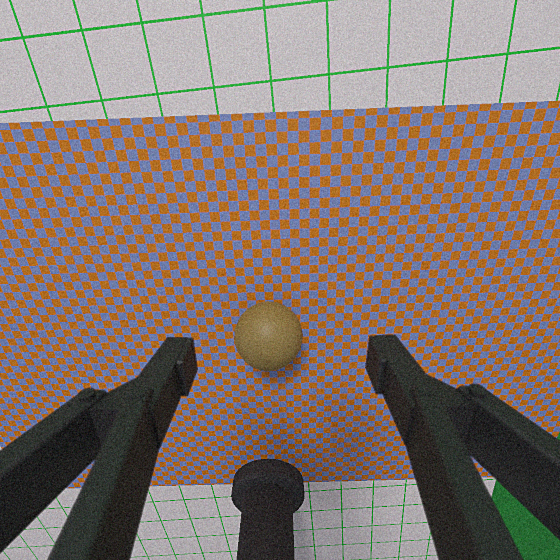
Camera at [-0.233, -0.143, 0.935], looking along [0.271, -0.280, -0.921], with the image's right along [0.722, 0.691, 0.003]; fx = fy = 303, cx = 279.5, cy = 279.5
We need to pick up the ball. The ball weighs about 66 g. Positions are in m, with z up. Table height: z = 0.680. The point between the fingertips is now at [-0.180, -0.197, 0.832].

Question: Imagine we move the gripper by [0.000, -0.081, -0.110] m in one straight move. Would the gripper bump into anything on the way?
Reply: Yes.

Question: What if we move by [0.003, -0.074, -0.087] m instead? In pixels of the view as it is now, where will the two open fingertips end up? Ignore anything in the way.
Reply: [167, 343] and [261, 342]

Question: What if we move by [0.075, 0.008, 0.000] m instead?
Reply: [333, 434] and [482, 432]

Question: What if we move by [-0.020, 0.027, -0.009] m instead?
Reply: [203, 269] and [381, 267]

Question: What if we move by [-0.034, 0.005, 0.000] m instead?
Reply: [133, 293] and [319, 291]

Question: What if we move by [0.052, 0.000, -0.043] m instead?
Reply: [284, 358] and [403, 357]

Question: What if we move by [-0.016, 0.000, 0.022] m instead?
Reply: [140, 367] and [354, 365]

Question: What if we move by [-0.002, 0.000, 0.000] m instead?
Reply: [191, 350] and [363, 348]

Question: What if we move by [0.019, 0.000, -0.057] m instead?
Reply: [245, 313] and [361, 311]
